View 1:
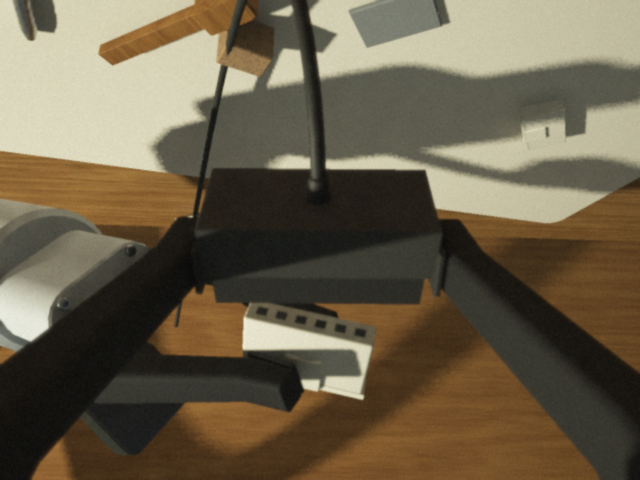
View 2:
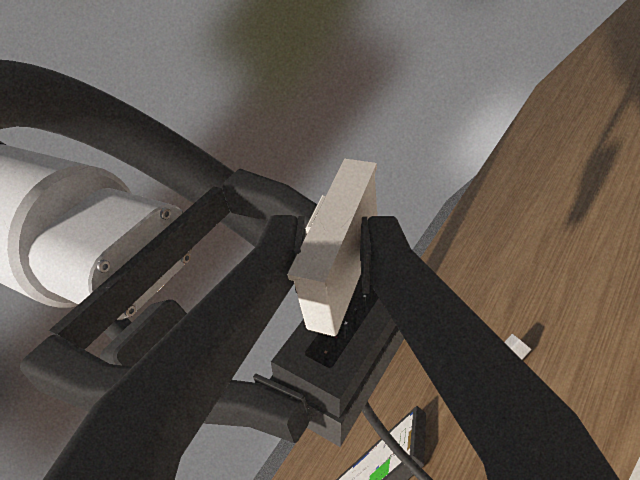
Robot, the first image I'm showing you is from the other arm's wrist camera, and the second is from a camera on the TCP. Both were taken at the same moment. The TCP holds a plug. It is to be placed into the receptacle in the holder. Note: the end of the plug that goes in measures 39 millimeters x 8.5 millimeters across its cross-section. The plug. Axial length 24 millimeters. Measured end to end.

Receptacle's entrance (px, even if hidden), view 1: (317, 273)
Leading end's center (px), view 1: (310, 321)
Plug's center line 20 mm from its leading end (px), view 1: (304, 365)
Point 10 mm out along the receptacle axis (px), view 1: (317, 297)
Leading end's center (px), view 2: (344, 274)
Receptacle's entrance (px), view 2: (350, 313)
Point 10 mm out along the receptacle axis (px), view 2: (352, 292)
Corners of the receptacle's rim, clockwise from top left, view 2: (367, 265), (393, 276), (331, 369), (303, 354)
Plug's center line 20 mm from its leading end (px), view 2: (337, 226)
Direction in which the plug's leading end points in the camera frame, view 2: [0.13, 0.65, 0.75]
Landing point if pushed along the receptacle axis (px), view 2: (343, 315)
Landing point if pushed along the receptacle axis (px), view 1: (310, 276)

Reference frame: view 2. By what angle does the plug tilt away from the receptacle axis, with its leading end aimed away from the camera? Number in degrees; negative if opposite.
3

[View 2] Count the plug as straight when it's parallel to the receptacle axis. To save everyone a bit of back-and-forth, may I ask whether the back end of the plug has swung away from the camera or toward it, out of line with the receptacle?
Toward

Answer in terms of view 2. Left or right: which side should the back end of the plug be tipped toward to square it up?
Right

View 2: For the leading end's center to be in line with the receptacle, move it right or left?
Right

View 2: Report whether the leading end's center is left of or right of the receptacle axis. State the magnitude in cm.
Left, 0.23 cm

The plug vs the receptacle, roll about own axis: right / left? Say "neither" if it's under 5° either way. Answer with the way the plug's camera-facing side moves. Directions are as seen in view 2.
Right

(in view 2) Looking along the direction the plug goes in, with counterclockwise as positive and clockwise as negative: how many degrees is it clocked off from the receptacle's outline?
11°

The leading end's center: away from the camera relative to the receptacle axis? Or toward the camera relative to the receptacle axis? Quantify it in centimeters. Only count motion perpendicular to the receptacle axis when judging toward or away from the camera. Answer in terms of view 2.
Toward, 0.10 cm

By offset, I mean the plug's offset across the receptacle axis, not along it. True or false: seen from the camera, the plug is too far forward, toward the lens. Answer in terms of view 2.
True

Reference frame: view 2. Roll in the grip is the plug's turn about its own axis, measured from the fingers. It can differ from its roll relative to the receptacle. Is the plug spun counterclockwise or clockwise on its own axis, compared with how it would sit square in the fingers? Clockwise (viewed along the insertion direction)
Clockwise

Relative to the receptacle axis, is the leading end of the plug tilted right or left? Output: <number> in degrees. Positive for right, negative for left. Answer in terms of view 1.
6

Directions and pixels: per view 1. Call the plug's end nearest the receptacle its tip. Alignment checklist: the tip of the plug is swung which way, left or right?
right

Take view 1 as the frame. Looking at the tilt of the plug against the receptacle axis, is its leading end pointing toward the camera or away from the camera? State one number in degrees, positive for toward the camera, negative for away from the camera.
-4

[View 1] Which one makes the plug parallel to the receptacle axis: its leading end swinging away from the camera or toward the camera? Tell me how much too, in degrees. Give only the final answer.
Toward, 4°
